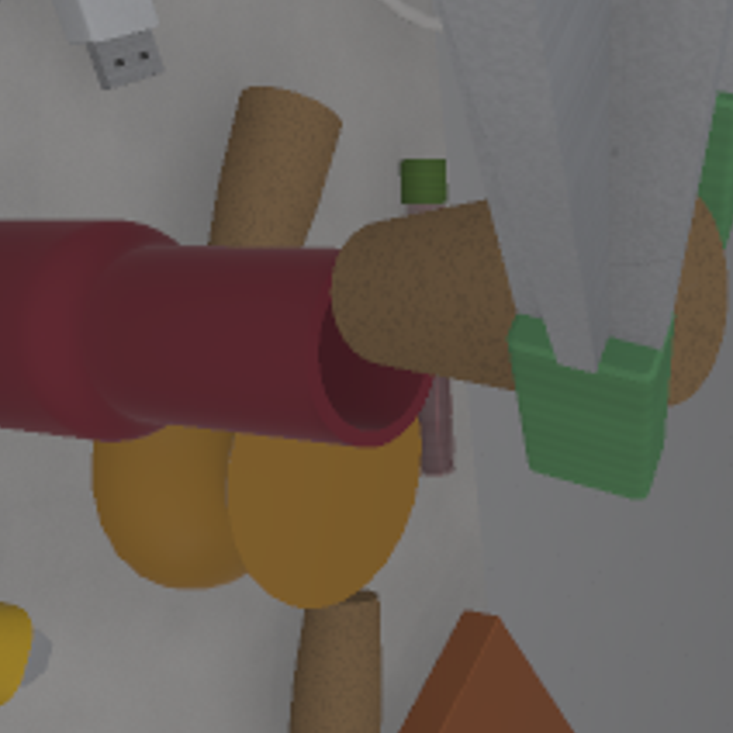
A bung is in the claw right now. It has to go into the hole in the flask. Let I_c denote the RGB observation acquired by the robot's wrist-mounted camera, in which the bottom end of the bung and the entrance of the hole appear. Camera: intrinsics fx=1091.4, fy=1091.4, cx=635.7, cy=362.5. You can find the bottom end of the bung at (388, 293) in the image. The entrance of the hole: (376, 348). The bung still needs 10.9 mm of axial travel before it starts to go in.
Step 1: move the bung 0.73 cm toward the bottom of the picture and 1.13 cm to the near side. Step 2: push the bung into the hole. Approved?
Not yet. That move goes the wrong way. Tilt the bung's back end 9° to the far side, pivoting on its tip. Move the bung 0.73 cm toward the bottom of the picture and 1.13 cm to the far side. Then push it straight in.
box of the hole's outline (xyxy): [318, 266, 428, 430]
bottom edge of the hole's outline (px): (373, 430)
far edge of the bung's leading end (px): (440, 297)
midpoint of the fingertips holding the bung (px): (638, 332)
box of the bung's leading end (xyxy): [331, 220, 440, 364]
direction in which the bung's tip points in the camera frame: [-0.82, -0.04, 0.58]
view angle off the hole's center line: 50°
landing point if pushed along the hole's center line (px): (321, 290)
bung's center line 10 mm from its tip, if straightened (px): (455, 295)
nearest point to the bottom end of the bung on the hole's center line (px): (441, 353)
